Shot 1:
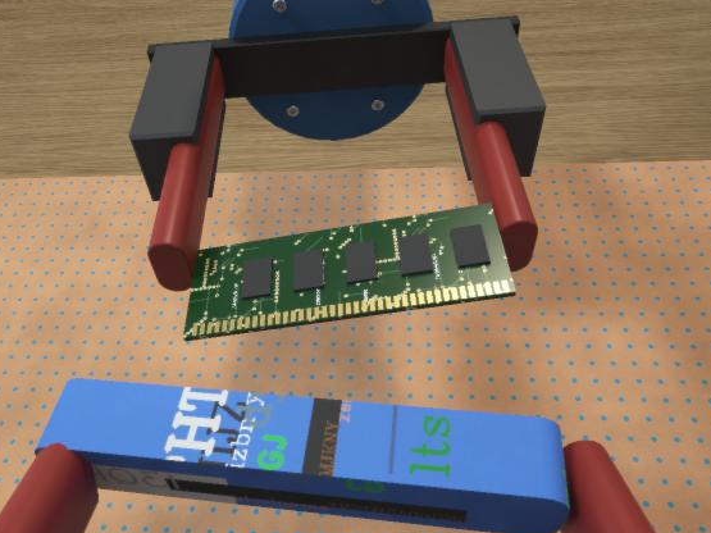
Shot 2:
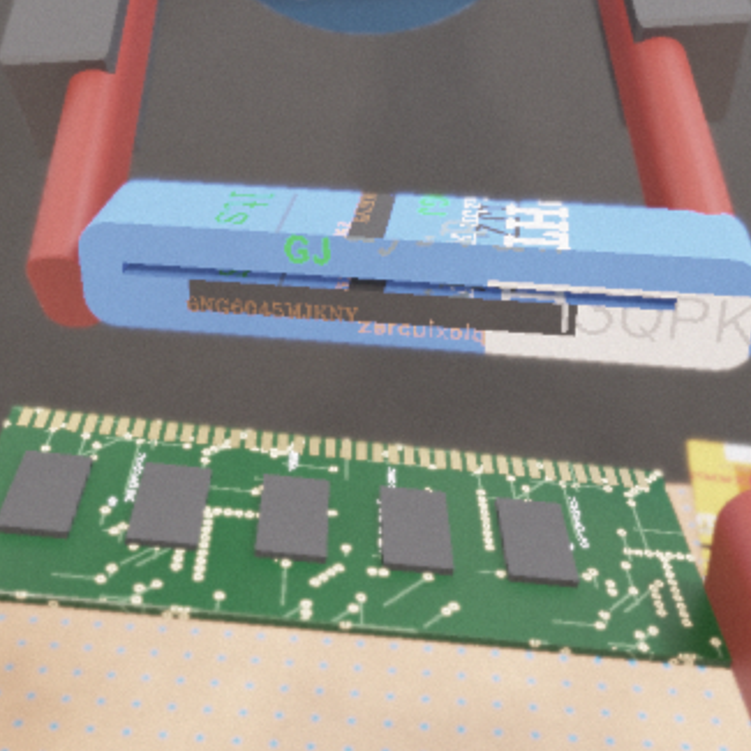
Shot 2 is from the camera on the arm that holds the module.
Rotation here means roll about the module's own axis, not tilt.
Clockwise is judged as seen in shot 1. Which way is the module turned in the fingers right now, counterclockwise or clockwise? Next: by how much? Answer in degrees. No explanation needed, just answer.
Counterclockwise, 8 degrees
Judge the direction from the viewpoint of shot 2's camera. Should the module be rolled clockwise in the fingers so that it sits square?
No
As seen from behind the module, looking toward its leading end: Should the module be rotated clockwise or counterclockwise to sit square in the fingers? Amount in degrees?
Counterclockwise, 8 degrees
